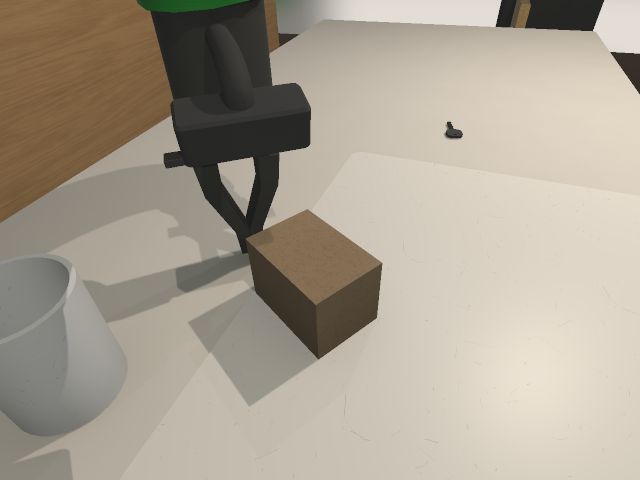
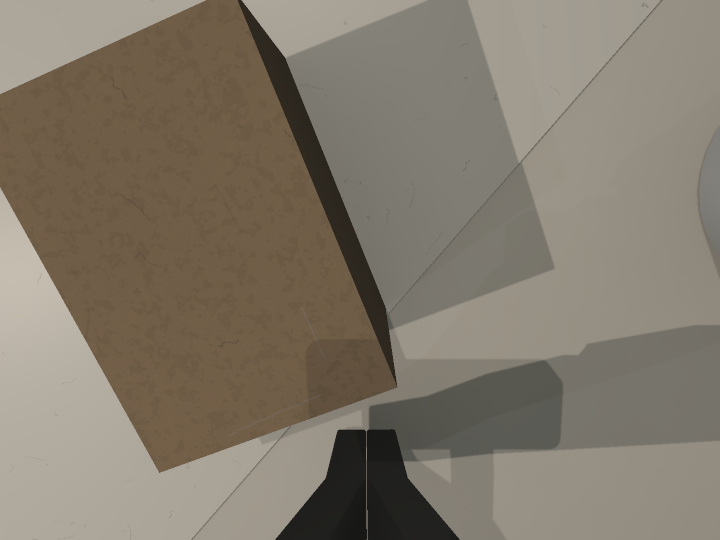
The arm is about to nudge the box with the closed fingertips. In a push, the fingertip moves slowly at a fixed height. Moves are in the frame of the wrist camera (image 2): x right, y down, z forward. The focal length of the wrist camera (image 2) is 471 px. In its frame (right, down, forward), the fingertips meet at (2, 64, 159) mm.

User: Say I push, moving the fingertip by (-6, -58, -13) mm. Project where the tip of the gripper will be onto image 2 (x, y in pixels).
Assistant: (348, 288)

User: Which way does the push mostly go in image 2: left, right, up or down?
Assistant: up

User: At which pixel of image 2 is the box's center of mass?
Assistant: (230, 236)

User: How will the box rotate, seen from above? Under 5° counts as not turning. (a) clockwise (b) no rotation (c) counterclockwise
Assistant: c

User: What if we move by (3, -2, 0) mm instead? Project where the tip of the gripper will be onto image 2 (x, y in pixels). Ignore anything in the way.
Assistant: (374, 452)

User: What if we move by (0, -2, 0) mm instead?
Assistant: (366, 453)
